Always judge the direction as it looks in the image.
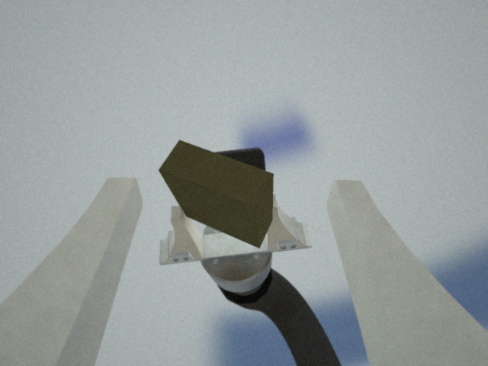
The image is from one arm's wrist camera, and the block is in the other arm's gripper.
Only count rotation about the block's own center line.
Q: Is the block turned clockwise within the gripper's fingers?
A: yes
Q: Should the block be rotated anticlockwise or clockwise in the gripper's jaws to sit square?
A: anticlockwise
